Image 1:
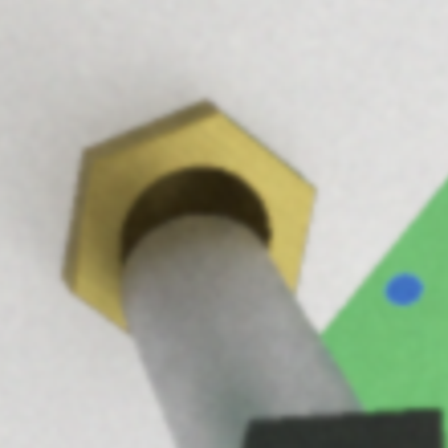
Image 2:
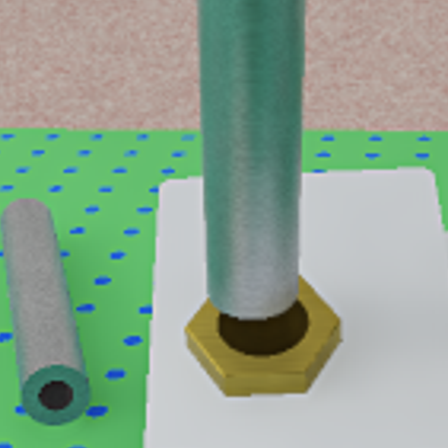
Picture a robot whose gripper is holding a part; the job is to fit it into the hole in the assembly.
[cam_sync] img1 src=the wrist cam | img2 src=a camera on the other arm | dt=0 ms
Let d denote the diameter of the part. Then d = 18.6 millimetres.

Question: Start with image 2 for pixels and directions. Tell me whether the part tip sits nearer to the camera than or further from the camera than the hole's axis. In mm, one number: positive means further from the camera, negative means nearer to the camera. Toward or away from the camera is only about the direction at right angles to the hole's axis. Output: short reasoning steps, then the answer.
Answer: Image 2: tip at (252,288), hole at (263,322)
Image 1: tip at (198,289), hole at (196,240)
Let g be the gap along the axis, d the offset away from image 2's camera, and s the offset to the right in image 2
s ≈ -1.6 mm
In image 2 it looks 6.9 mm out along the axis: 0.69 g + 0.72 d = 6.9
In image 1 it looks -3.7 mm across the axis (right is positive): -0.98 d - 0.2 s = -3.7
Solving: g = 5.7 mm, d = 4.1 mm
=> +4.1
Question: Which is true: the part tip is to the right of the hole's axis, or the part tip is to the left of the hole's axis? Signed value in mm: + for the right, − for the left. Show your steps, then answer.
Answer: Tip at (252,288), hole at (263,322)
Gap along the axis ≈ 5.7 mm
Pushed straight in, it lands at (254,308)
Its miss has a component of 7.9 px to the left
Scale that way ≈ 4.89 px/mm
Offset = 7.9 / 4.89 = 1.6 mm
=> -1.6
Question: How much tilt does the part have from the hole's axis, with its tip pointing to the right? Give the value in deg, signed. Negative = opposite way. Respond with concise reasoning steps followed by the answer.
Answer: Tip at (252,288)
50 mm back along its center line: (251,69)
If it were straight, that would be at (237,82)
The difference has a component of 15.3 px to the right
At about 5.72 px/mm, that's 15.3 / 5.72 = 2.7 mm
Its back end leans asin(2.7 / 50) = 3° that way, so its tip points to the left
=> -3
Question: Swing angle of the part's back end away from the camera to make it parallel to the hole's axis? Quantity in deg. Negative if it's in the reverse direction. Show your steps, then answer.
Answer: If it were straight, the part would be seen about 45° from end-on
It's seen about 50° from end-on
Its back end leans 50 - 45 = 5° further from the camera, so its tip points nearer to the camera
=> -5
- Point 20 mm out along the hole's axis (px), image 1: (243,292)
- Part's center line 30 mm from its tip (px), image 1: (247,386)
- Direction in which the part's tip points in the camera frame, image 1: [-0.28, -0.32, 0.90]
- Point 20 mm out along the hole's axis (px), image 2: (258,249)
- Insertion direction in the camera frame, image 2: [0.02, 0.69, 0.73]
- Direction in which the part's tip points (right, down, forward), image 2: [-0.02, 0.74, 0.67]
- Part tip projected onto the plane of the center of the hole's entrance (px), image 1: (186,275)
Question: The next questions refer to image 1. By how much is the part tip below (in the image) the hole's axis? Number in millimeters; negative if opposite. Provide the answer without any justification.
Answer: +4.2
